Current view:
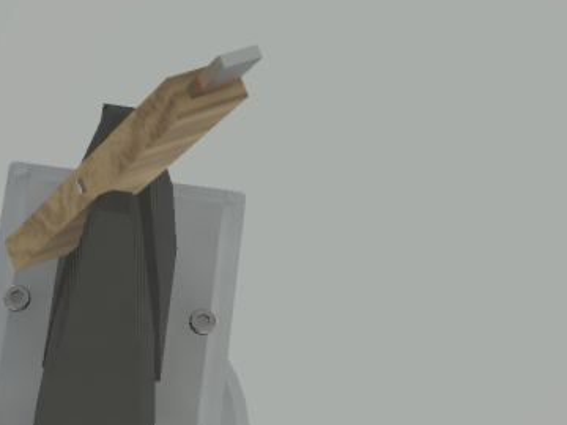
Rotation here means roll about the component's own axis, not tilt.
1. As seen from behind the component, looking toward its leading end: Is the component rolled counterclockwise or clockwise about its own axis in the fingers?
clockwise
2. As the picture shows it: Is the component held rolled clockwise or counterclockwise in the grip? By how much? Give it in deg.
31° counterclockwise
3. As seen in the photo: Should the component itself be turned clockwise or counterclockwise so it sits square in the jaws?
clockwise
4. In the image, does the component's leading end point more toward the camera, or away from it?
toward
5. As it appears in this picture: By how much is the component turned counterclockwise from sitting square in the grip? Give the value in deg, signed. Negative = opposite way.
31
